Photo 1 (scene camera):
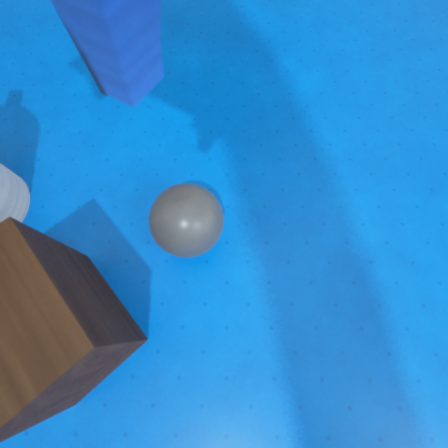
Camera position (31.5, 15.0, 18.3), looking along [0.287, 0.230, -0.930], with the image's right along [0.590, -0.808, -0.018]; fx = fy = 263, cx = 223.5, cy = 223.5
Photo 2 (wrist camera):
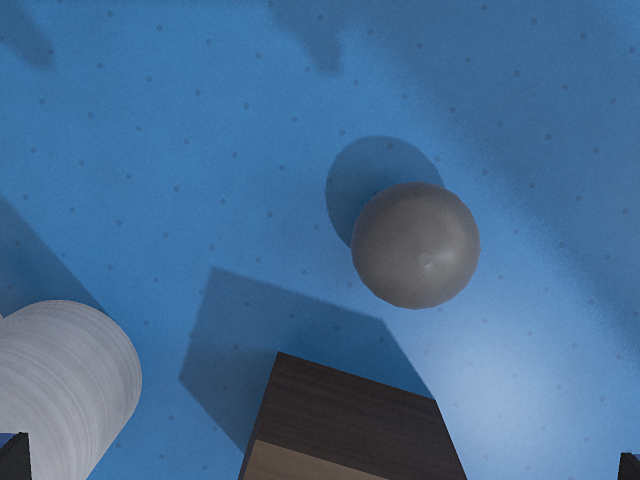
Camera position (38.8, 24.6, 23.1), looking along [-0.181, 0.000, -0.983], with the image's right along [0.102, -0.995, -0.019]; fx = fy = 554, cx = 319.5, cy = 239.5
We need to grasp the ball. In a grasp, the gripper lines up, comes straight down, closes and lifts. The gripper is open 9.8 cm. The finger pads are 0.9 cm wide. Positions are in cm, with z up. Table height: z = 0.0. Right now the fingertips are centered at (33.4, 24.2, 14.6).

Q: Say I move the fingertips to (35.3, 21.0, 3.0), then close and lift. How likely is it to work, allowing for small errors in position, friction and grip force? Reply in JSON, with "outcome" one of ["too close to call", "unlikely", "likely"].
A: {"outcome": "too close to call"}

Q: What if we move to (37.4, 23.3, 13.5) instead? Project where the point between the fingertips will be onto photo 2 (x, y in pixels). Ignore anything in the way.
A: (395, 226)

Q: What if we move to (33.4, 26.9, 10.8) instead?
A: (207, 358)
